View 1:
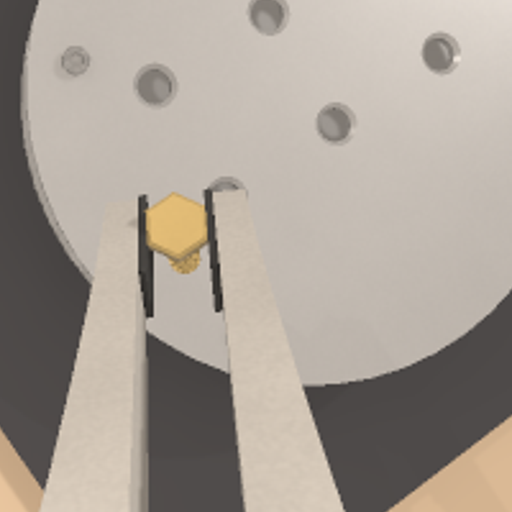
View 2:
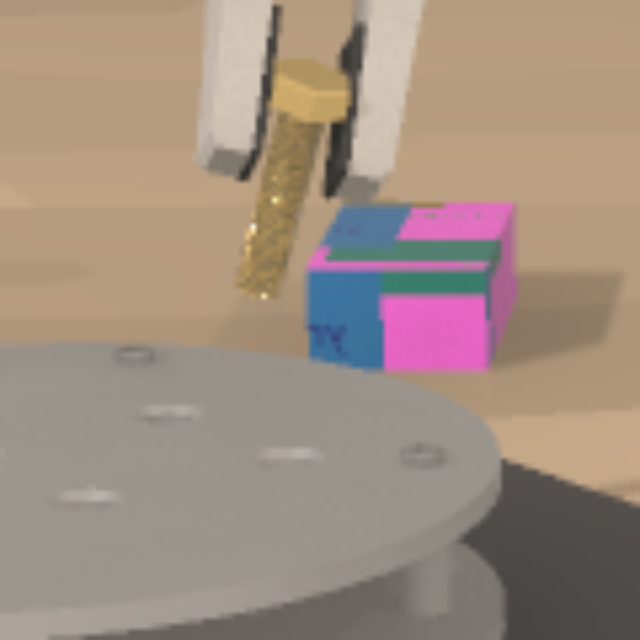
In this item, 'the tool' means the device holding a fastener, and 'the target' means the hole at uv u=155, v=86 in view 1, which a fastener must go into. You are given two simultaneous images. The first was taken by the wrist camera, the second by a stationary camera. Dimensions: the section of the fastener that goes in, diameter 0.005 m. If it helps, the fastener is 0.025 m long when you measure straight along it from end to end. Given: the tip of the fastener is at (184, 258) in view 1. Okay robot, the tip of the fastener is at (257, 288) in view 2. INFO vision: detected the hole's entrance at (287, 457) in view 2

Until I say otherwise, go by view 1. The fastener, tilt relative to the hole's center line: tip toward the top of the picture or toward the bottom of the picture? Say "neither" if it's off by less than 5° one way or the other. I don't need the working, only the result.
down

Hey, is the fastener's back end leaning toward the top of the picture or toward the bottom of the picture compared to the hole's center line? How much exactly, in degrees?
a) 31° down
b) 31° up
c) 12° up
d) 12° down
c

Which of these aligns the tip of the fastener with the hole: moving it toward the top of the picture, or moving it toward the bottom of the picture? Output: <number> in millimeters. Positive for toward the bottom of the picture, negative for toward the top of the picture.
-28
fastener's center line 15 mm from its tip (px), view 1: (179, 239)
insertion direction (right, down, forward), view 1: [-0.19, -0.01, 0.98]
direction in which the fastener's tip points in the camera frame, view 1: [0.08, 0.21, 0.97]
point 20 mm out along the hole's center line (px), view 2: (279, 261)
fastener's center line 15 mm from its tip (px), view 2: (290, 160)
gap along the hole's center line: 11 mm
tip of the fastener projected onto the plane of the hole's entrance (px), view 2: (261, 387)
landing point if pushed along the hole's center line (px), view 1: (170, 256)
